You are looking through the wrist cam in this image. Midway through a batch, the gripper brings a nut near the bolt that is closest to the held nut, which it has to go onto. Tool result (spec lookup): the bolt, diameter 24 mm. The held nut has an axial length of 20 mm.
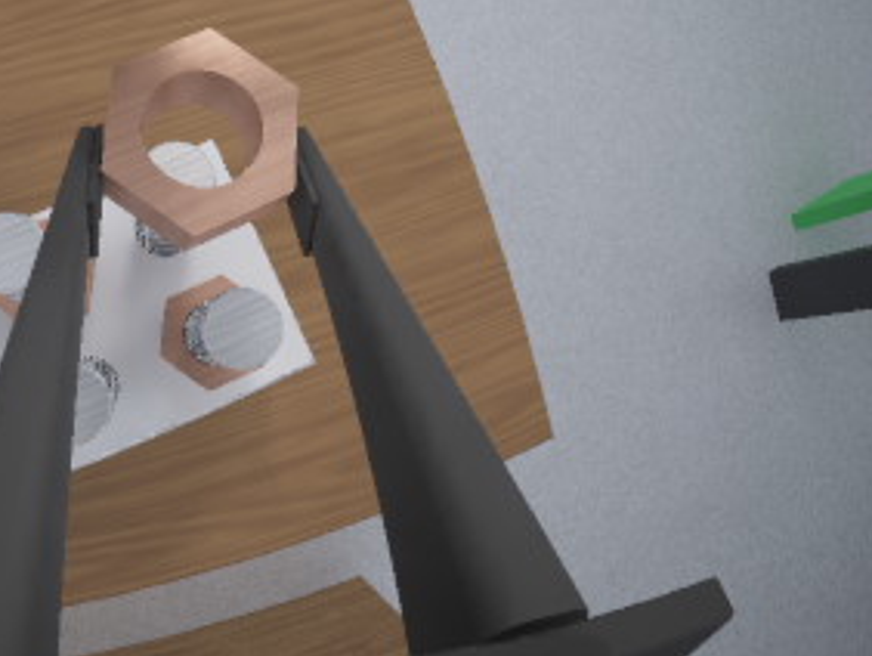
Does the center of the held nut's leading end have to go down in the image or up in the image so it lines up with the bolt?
Up
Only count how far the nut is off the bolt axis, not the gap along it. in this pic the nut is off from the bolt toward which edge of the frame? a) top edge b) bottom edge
b
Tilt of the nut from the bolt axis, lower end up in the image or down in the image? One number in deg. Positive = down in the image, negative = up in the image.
1
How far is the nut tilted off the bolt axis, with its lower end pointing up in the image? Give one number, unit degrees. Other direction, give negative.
-1
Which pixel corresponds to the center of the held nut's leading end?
[192, 155]
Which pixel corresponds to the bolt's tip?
[175, 179]
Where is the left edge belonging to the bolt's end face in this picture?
[137, 179]
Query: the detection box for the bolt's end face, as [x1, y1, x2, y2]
[137, 142, 213, 217]
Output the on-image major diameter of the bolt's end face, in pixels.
76 px
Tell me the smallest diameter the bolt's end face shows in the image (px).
74 px
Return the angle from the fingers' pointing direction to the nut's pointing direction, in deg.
46°
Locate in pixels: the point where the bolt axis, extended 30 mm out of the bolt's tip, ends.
[182, 151]
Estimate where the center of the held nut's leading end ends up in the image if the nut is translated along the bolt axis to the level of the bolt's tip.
[180, 193]
